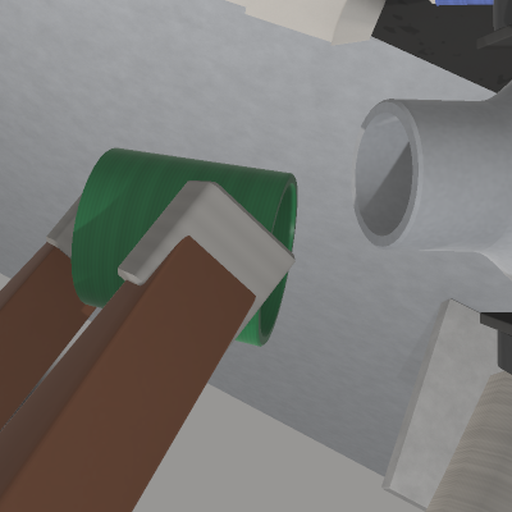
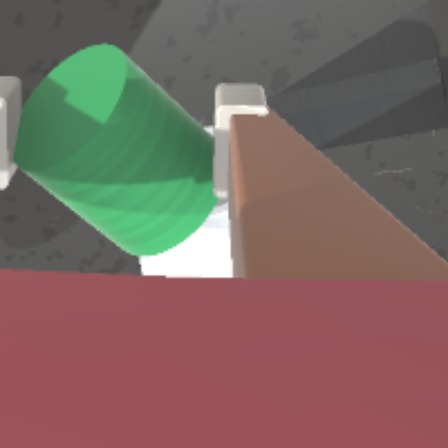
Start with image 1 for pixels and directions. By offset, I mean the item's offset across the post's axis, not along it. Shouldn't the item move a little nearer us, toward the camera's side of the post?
Yes
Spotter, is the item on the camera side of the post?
No
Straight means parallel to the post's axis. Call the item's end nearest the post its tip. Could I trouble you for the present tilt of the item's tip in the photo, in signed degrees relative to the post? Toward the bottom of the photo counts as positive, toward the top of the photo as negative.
+9°
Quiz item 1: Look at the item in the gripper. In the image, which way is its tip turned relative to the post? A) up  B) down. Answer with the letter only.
B
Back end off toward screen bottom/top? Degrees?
Toward screen top, 9°
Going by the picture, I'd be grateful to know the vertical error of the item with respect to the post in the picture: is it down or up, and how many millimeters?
Down, 12 mm
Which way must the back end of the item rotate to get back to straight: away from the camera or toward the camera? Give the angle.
Toward the camera, 27°
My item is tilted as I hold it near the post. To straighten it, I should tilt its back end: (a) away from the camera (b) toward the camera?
b
